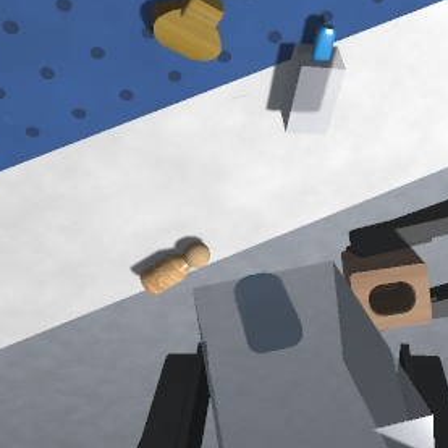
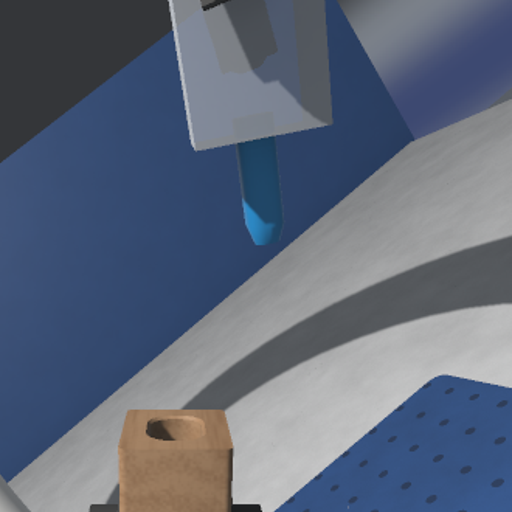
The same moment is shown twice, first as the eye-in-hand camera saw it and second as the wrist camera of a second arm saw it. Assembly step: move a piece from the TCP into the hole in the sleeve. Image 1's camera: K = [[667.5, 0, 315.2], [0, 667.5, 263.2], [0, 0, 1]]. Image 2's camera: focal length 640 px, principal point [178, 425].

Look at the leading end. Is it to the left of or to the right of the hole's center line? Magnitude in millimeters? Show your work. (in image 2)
Leading end at [266, 240], hole at [175, 427]
Gap along the axis ≈ 26.0 mm
Pushed straight in, it lands at [260, 379]
Its miss has a component of 81.9 px to the right
Scale that way ≈ 5.83 px/mm
Offset = 81.9 / 5.83 = 14.0 mm
Answer: 14.0 mm right

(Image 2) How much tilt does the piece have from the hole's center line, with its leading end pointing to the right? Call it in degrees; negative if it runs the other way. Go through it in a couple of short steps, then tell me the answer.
Leading end at [266, 240]
30 mm back along its center line: [244, 54]
If it were straight, that would be at [274, 55]
The difference has a component of 31.0 px to the left
At about 6.09 px/mm, that's 31.0 / 6.09 = 5.1 mm
Its rear end leans asin(5.1 / 30) = 10° that way, so its leading end points to the right
Answer: 10

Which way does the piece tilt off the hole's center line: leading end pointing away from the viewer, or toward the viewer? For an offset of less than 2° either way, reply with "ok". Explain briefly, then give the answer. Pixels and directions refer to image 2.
If it were straight, the piece would be seen about 88° from end-on
It's seen about 78° from end-on
Its rear end leans 88 - 78 = 10° toward the viewer, so its leading end points away from the viewer
Answer: away

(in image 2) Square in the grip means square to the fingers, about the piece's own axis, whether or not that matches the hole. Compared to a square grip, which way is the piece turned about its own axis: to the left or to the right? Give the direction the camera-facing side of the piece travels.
right

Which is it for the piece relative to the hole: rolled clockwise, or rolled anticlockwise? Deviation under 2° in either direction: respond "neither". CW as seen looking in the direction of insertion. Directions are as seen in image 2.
neither

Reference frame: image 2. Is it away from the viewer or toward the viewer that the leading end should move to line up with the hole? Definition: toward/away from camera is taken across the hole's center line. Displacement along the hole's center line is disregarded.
toward
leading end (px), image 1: [256, 283]
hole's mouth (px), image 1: [391, 298]
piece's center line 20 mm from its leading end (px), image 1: [274, 332]
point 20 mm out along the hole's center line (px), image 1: [407, 326]
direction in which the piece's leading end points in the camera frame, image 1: [-0.23, -0.40, 0.89]
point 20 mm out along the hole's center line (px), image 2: [176, 291]
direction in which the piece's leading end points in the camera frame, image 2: [0.18, 0.88, 0.44]
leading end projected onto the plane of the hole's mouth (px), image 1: [258, 252]
